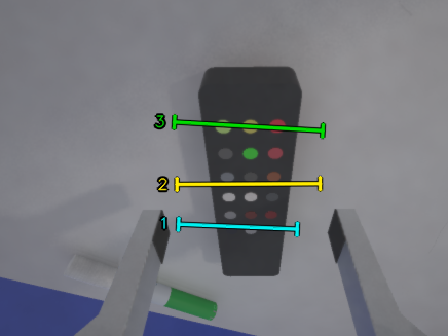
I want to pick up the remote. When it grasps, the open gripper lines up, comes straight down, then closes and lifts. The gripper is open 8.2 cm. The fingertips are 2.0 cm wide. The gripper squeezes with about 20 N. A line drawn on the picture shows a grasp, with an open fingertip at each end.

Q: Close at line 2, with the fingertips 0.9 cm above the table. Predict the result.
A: It's held firmly, and lifts cleanly.
